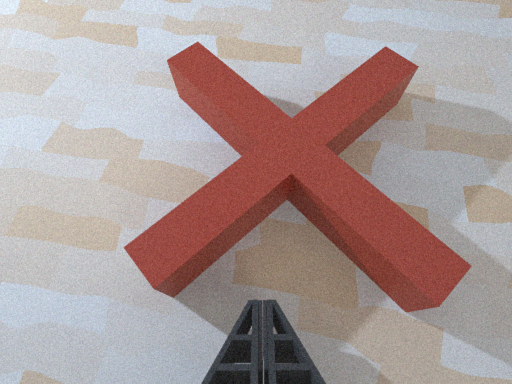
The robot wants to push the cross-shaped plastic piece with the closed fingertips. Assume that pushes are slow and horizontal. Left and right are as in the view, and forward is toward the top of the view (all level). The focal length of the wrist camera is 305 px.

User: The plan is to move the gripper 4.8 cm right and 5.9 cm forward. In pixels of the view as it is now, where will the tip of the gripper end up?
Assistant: [358, 180]

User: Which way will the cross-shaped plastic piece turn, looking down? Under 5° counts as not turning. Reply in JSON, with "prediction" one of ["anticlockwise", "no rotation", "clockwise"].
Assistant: {"prediction": "anticlockwise"}
